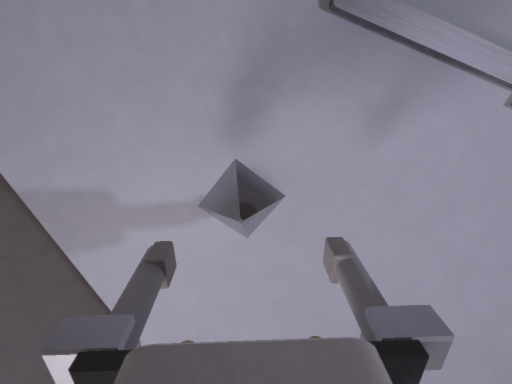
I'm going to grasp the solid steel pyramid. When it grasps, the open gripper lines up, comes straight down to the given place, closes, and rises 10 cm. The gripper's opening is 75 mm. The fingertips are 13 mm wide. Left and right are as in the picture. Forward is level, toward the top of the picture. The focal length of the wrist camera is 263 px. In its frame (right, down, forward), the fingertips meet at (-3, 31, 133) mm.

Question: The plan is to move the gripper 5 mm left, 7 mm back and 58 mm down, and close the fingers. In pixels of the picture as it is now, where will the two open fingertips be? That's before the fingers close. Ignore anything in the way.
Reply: (189, 213) and (294, 211)

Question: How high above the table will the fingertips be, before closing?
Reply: 18 mm

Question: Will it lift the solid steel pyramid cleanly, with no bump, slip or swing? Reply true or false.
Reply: false

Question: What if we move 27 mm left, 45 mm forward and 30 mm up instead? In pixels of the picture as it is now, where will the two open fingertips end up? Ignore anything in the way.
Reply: (51, 198) and (280, 193)

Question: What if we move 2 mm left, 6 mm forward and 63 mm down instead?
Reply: (193, 193) and (297, 191)
